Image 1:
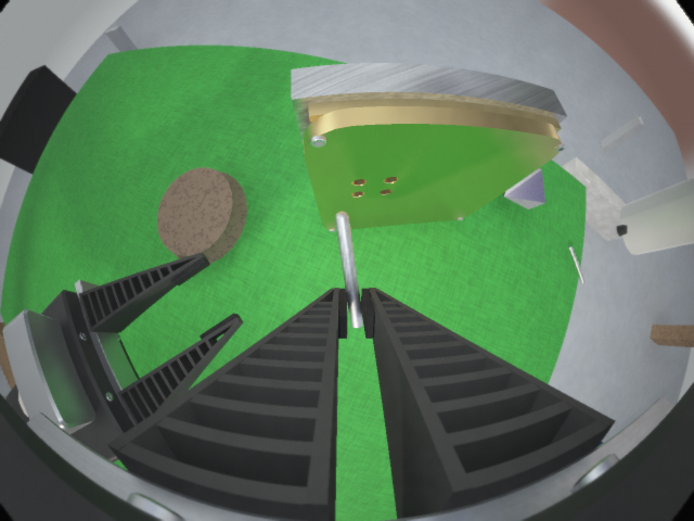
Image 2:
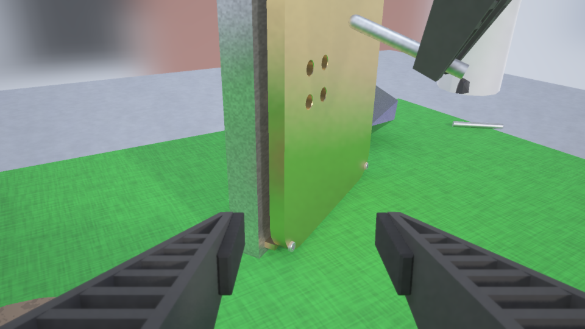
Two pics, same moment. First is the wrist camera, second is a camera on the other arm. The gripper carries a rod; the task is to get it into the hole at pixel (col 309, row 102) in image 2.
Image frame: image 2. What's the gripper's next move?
Tilt the rod's tail end 18.4 degrees up in the image and 6.8 degrees toward the camera, pivoting on its tip. Shift the rod 30.0 mm down in the image and 16.2 mm away from the camera. Then guide it straight in.
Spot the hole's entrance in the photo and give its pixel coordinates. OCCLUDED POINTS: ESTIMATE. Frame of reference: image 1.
(357, 194)
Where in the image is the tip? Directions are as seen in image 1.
(340, 211)
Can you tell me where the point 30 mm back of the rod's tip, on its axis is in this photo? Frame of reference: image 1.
(353, 299)
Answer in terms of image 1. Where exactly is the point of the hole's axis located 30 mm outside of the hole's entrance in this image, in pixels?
(366, 258)
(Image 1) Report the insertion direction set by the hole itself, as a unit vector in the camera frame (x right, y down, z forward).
[-0.11, -0.98, 0.14]
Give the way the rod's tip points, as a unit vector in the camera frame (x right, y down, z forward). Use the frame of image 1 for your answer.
[-0.15, -0.97, -0.20]
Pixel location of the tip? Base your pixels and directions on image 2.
(349, 19)
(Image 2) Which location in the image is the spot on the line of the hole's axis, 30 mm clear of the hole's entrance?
(383, 114)
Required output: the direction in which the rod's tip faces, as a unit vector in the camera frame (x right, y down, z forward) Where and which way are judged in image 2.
[-0.84, -0.48, 0.23]
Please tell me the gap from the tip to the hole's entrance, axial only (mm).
18.3 mm
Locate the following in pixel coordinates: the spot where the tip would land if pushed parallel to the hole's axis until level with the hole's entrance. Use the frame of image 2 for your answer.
(299, 16)
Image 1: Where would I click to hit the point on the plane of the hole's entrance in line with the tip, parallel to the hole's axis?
(335, 162)
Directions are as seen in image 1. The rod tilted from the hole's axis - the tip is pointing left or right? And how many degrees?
Left, 1.1 degrees
